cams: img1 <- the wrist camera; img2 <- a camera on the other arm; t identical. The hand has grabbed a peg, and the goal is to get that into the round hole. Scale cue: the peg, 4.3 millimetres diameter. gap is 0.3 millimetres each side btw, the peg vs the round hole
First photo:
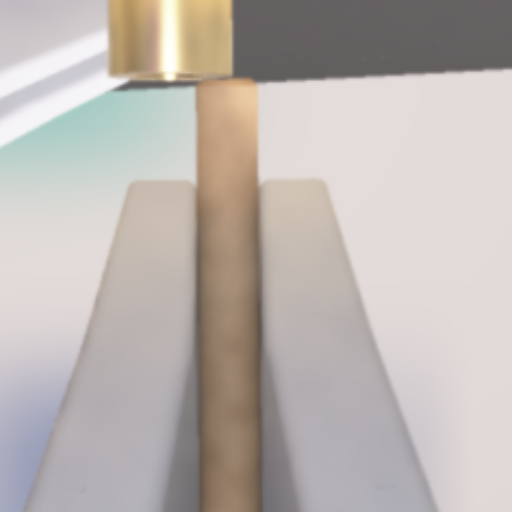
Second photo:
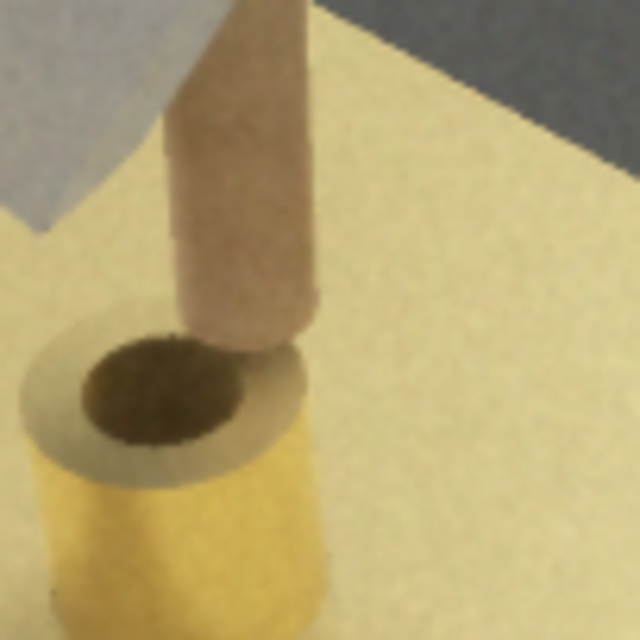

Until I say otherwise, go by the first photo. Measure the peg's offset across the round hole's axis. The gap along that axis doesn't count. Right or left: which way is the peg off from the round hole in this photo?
It's off to the right.
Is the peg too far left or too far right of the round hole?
right
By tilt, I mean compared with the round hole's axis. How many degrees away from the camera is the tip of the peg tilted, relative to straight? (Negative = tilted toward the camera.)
-3°
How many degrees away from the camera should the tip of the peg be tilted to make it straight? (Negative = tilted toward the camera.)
3°
